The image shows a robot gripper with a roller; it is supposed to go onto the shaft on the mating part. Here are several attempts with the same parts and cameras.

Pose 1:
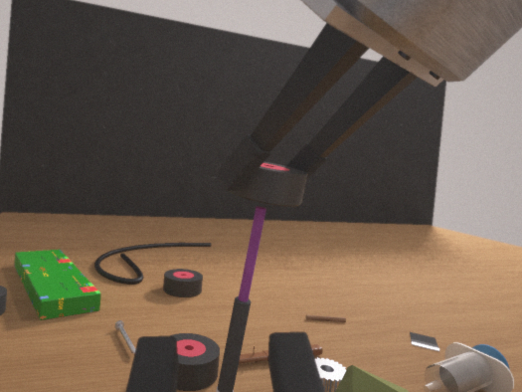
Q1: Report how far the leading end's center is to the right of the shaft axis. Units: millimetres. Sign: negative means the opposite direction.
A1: 0
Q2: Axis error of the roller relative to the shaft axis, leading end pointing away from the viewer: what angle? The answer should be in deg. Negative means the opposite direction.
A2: 0.0
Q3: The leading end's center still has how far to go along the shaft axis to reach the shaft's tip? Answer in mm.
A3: 6 mm

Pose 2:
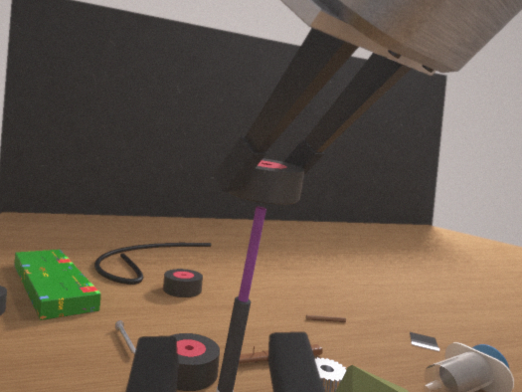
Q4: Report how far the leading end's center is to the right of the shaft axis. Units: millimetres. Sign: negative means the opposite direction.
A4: -1
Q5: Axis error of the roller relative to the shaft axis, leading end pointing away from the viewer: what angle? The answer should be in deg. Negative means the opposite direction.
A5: 3.0
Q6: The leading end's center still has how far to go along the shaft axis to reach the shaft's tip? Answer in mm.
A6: 7 mm

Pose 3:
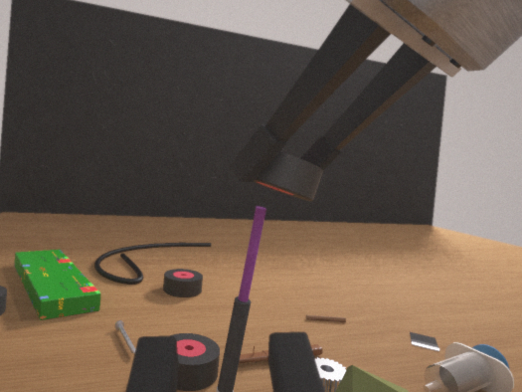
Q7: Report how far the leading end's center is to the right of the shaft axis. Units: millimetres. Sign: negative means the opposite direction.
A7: 5
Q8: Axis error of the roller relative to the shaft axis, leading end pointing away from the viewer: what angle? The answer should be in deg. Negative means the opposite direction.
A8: -11.1
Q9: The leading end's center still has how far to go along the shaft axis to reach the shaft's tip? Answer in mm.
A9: 12 mm

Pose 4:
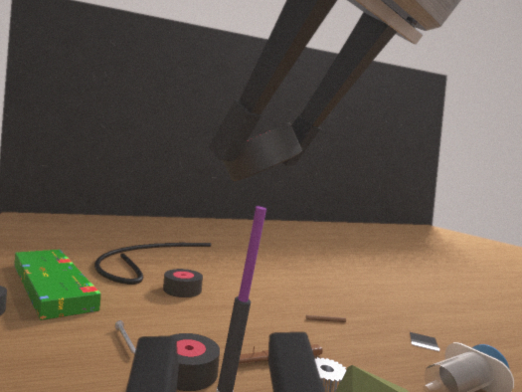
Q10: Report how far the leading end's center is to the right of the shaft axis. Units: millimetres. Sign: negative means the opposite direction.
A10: -1
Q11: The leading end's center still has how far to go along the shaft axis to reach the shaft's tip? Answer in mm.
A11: 22 mm

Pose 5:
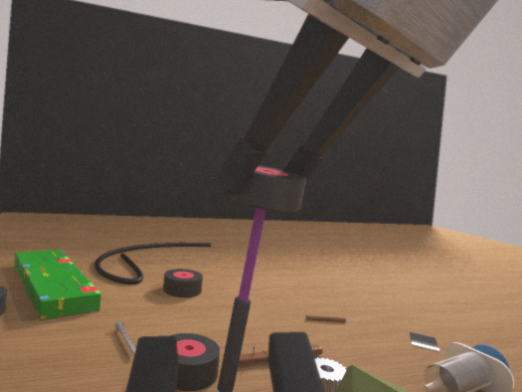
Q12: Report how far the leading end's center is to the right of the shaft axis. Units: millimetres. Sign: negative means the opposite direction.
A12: 0
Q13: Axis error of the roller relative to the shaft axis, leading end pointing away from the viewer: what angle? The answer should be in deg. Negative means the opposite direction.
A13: 0.0
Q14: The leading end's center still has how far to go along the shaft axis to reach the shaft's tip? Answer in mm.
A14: 4 mm

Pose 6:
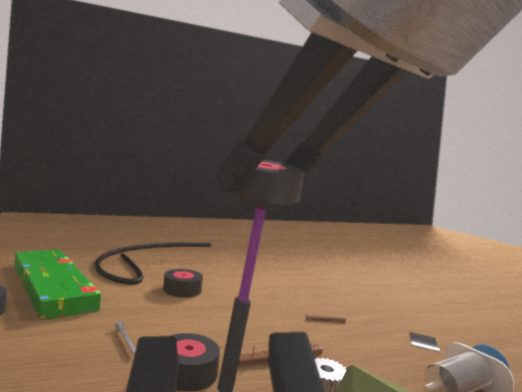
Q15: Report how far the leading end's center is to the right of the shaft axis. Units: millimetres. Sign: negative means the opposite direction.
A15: -1
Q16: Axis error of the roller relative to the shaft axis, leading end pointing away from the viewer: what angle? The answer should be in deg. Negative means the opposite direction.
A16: 2.8
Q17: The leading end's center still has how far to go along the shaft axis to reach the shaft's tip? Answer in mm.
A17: 6 mm

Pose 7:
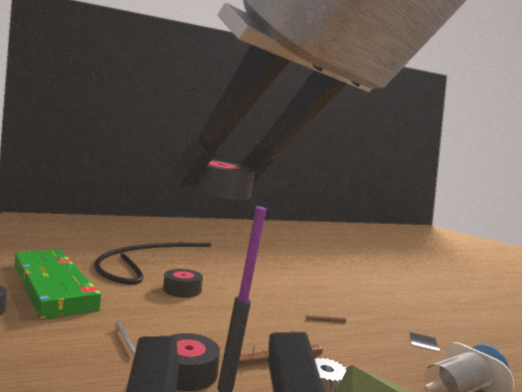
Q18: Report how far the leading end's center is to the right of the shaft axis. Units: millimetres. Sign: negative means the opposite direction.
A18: -26
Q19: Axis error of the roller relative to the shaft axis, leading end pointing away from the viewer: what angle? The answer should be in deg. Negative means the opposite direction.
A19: 0.0
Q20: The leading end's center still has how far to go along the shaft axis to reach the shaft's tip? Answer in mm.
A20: 0 mm

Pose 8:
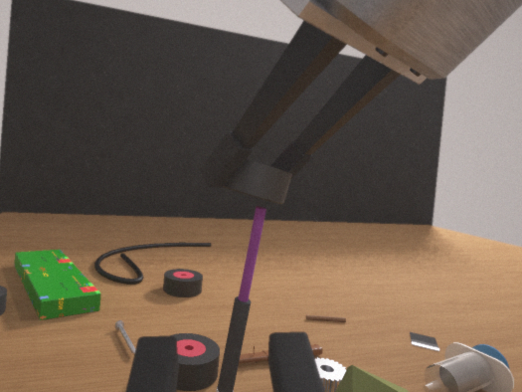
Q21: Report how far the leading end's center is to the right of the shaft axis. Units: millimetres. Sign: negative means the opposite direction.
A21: -9
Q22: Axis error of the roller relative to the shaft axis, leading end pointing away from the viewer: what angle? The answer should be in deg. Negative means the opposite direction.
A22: -7.8
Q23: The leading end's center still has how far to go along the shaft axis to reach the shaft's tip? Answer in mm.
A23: 6 mm
